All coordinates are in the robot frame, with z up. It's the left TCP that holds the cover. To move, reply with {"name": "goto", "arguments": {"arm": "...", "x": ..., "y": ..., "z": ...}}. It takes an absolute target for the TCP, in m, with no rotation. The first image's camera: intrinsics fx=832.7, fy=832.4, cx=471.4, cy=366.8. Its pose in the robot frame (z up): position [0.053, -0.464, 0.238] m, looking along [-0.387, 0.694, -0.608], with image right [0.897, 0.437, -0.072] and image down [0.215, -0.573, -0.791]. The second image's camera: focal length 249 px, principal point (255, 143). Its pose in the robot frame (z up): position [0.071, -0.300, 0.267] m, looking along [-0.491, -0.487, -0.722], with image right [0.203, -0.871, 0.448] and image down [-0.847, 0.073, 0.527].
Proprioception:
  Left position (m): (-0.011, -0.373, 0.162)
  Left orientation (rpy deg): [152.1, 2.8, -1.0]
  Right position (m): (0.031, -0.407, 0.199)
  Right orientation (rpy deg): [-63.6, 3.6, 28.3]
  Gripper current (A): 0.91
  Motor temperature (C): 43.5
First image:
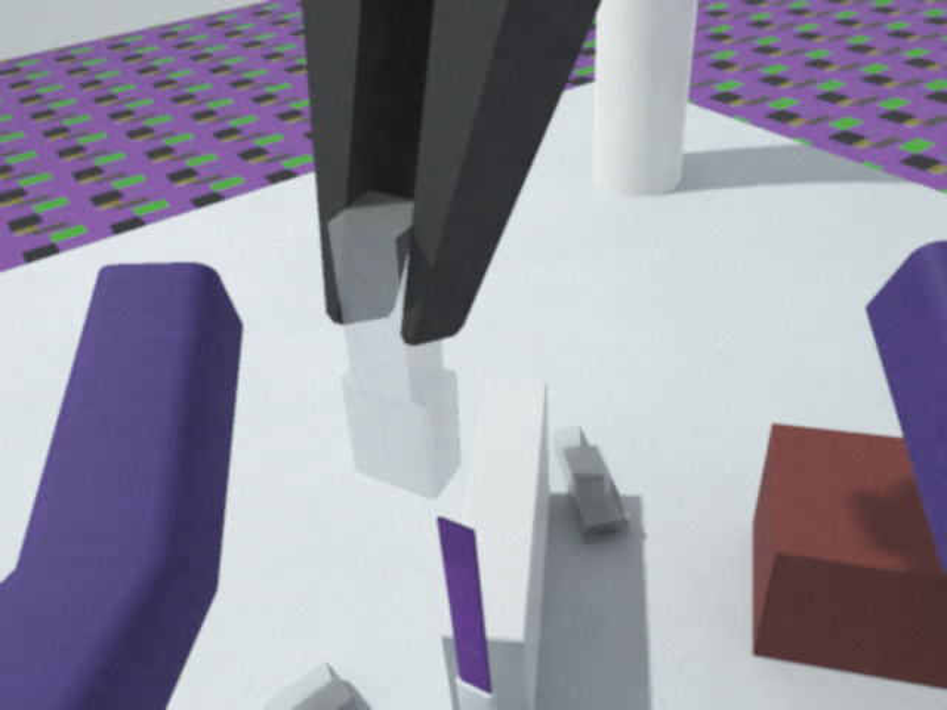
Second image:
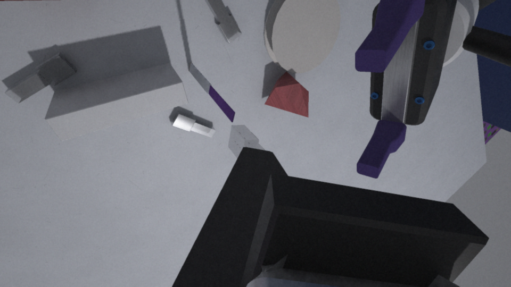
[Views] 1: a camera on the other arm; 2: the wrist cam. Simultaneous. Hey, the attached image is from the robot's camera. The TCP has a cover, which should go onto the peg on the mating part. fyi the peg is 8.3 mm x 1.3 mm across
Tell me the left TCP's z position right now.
0.162 m
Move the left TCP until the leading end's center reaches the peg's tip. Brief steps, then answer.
Now at (-0.011, -0.373, 0.162)
Move by (0.009, -0.001, -0.011)
x: -0.011 + 0.009 = -0.002
y: -0.373 - 0.001 = -0.374
z: 0.162 - 0.011 = 0.151
Answer: {"name": "goto", "arguments": {"arm": "left", "x": -0.002, "y": -0.374, "z": 0.151}}
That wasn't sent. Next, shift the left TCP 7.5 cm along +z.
{"name": "goto", "arguments": {"arm": "left", "x": -0.011, "y": -0.373, "z": 0.237}}
